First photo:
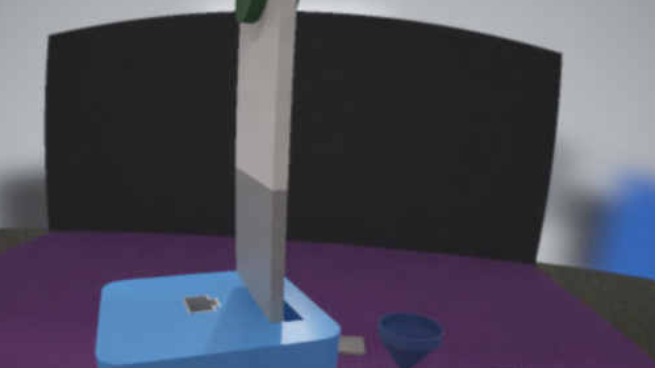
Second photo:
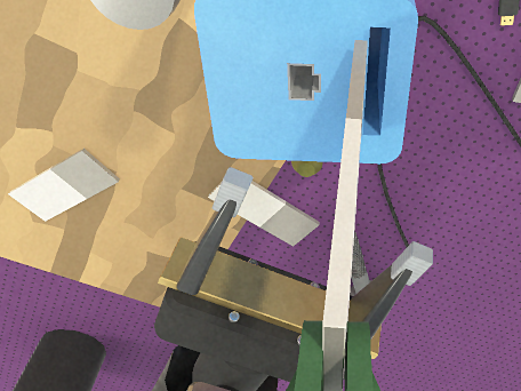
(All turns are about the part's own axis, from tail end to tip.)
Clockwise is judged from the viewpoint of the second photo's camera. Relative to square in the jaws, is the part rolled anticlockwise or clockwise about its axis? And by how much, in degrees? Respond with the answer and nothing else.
Anticlockwise, 0.1°
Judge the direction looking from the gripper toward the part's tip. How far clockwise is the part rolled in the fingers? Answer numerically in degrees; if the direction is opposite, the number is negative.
-0.1
